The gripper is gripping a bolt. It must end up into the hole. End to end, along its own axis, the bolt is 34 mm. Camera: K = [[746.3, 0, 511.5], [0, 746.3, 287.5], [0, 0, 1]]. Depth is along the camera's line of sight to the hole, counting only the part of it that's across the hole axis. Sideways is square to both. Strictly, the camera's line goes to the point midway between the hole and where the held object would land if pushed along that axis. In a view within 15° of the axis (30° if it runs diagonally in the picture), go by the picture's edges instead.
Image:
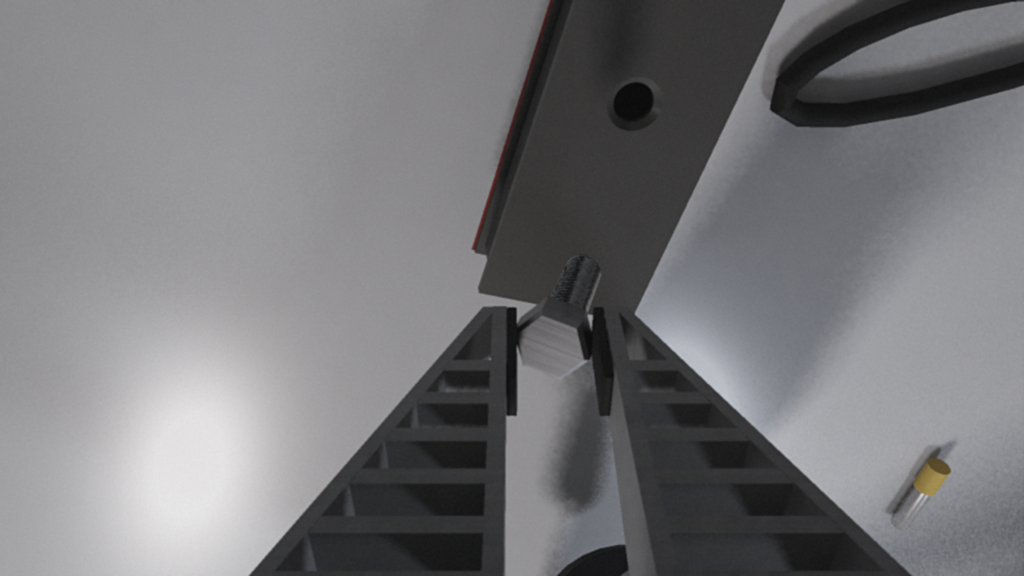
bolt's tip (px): [583, 270]
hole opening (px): [635, 104]
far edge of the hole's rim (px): [641, 122]
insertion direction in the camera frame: [-0.09, -0.57, 0.82]

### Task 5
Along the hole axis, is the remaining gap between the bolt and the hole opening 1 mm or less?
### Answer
no
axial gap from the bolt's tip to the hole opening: 25.7 mm
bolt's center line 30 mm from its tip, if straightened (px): [611, 361]
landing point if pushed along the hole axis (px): [565, 212]
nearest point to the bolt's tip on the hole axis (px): [664, 153]

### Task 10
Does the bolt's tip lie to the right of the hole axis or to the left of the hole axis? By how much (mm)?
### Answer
left, 24.3 mm

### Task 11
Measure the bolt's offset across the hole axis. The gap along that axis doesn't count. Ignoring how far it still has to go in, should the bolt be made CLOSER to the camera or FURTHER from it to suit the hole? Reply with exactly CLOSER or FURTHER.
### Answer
CLOSER

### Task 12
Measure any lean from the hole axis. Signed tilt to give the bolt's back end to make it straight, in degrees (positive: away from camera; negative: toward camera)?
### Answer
+17.0°

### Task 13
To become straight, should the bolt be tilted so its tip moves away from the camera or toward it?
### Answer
It should be tilted so its tip moves toward the camera.

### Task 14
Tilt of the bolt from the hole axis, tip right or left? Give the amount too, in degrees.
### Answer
right, 14.3°
